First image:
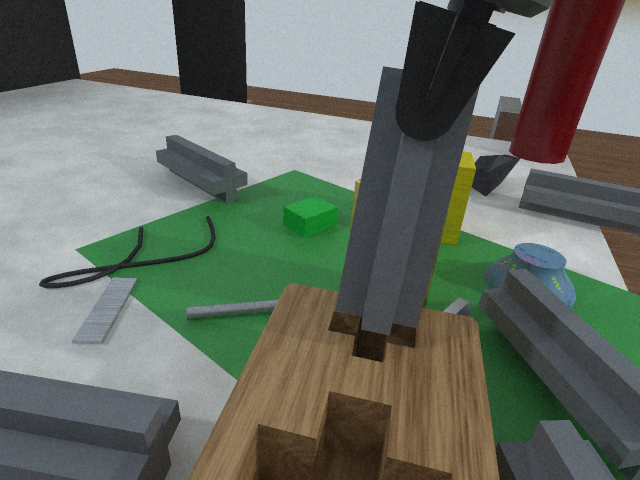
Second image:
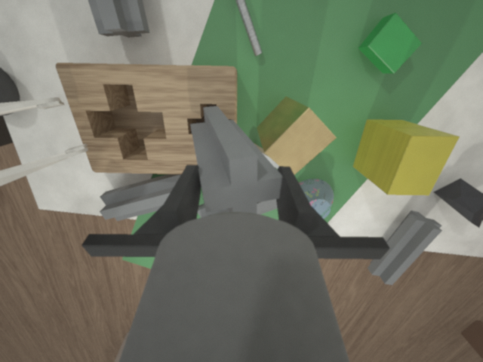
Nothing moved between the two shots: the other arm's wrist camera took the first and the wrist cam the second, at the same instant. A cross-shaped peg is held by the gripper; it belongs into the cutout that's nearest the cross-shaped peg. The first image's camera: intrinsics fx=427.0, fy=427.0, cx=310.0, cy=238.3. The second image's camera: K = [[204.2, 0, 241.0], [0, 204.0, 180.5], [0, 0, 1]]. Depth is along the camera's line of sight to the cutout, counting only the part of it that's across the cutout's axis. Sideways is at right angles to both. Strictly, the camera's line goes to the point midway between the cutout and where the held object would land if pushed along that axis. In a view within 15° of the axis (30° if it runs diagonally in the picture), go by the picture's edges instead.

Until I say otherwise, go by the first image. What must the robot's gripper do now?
Swing the cross-shaped peg's back end 3 deg left and 15 deg toward the camera, pivoting on its tip. Turn it 4 deg clockwise, as seen from its back end. Shift the cross-shaped peg 4.1 mm toward the camera. Then guide it straight in.
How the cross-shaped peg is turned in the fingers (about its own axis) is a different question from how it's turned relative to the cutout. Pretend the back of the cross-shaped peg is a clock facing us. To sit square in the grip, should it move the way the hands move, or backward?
It should move the way the hands move, 3°.
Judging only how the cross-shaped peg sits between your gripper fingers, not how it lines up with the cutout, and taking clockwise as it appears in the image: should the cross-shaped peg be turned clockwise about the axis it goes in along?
Yes
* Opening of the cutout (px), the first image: (372, 328)
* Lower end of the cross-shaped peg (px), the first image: (375, 313)
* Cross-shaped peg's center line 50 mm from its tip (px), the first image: (396, 219)
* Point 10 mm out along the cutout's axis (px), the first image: (375, 313)
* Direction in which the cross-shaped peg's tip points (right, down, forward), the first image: [-0.16, 0.95, 0.28]
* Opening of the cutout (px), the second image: (209, 126)
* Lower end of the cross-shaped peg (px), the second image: (212, 128)
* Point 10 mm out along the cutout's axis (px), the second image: (208, 129)
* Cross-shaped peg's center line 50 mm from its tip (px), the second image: (221, 147)
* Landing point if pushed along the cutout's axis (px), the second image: (213, 127)
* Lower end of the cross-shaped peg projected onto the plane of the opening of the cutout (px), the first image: (374, 323)
